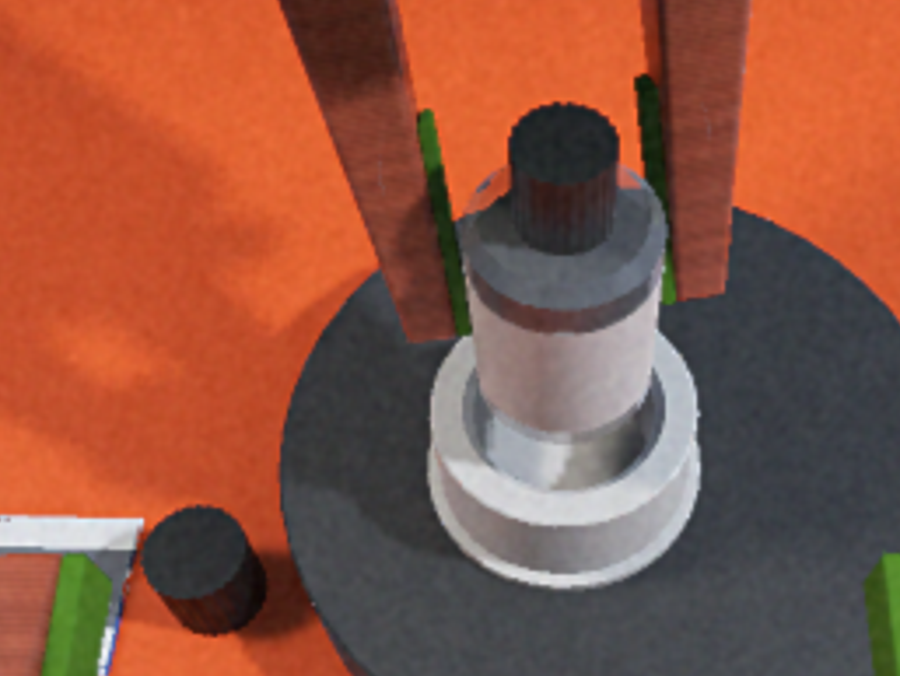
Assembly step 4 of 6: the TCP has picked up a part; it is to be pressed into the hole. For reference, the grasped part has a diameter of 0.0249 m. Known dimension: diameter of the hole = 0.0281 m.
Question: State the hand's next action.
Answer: It's lined up and straight, so guide it straight in.
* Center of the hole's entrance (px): (563, 405)
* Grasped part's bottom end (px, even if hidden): (564, 377)
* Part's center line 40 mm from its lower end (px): (563, 187)
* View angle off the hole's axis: 32°
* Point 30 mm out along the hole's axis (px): (563, 281)
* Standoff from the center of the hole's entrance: 9.0 mm
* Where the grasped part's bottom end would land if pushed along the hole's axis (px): (564, 410)
